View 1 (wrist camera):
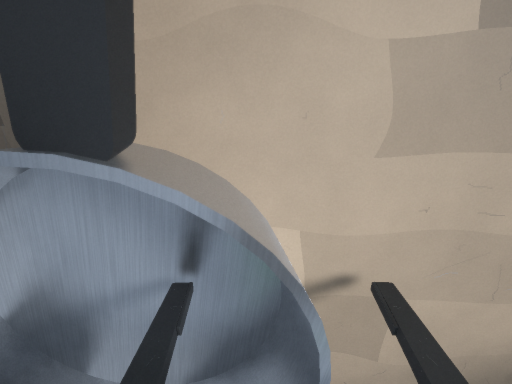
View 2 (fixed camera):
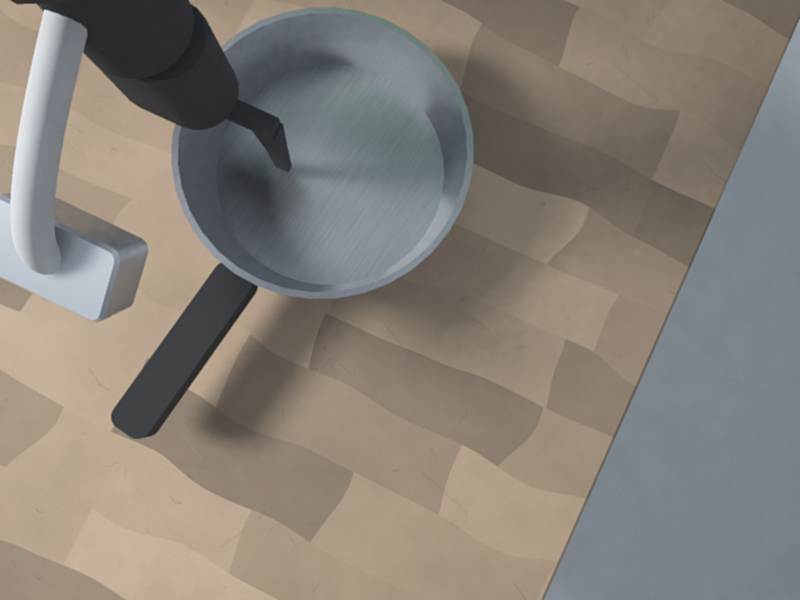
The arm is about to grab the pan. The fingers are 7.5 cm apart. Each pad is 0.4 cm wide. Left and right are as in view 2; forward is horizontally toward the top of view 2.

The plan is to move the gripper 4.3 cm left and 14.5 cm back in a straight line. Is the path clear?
No.
